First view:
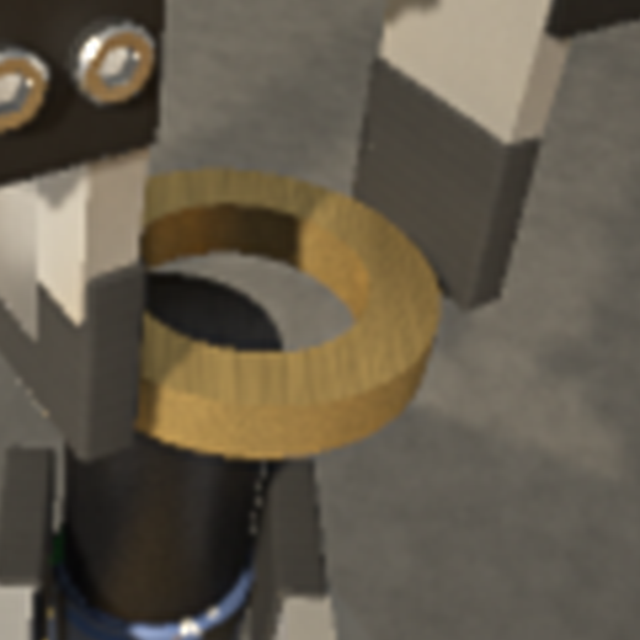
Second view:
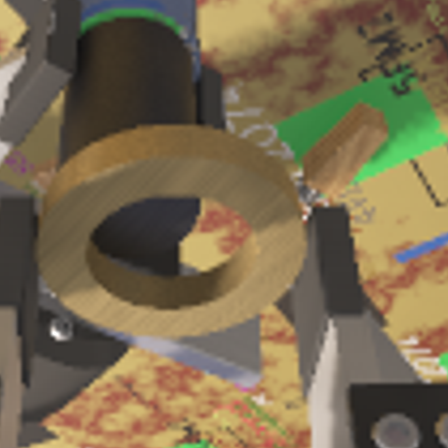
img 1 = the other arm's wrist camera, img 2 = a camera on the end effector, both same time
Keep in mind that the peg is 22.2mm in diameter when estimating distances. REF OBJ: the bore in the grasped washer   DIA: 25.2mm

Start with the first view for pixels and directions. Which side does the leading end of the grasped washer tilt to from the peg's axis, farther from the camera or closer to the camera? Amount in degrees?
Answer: 1° closer

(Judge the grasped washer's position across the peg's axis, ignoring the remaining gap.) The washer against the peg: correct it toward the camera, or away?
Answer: toward the camera

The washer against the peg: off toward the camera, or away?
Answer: away
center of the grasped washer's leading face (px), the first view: (239, 324)
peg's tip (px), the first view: (174, 338)
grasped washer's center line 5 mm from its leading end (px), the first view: (244, 285)
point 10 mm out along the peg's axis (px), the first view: (181, 259)
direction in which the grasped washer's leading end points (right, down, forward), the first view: [0.01, 0.79, 0.62]
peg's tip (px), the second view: (126, 210)
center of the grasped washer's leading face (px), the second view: (170, 222)
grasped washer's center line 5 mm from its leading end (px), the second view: (171, 247)
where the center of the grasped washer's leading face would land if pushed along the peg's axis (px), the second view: (170, 219)
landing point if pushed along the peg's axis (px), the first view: (238, 329)

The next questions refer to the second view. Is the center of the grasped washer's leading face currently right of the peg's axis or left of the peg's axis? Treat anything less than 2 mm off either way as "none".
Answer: right

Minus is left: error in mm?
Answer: 7 mm
